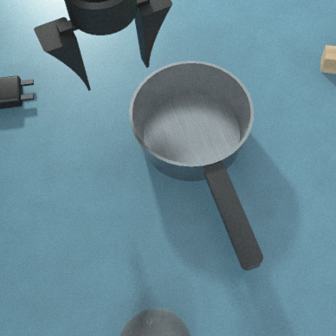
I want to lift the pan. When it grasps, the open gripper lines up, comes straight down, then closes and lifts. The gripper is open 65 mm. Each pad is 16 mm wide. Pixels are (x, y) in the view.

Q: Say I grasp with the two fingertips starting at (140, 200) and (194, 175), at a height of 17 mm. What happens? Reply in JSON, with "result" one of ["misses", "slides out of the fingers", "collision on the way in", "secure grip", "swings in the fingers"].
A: {"result": "collision on the way in"}
